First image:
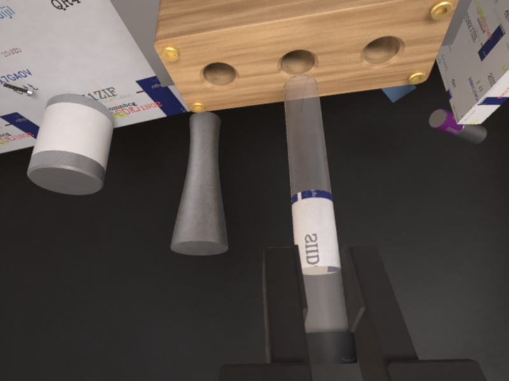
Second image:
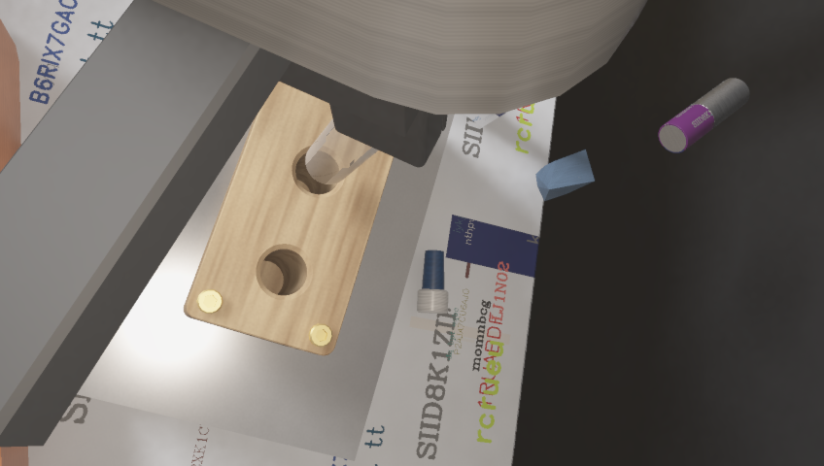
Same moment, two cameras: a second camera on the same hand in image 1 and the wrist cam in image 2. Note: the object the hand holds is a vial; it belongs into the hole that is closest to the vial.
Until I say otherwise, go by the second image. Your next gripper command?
It's lined up and straight, so push it straight in.
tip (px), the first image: (300, 85)
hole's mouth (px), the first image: (297, 65)
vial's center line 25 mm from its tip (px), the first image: (305, 140)
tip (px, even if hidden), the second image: (327, 163)
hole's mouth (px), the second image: (318, 171)
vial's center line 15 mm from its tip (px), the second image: (340, 149)
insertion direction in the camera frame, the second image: [-0.37, 0.13, 0.92]
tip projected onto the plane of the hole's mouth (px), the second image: (319, 170)
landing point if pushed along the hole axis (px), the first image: (298, 65)
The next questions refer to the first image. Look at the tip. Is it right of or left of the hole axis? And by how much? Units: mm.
0.2 mm right
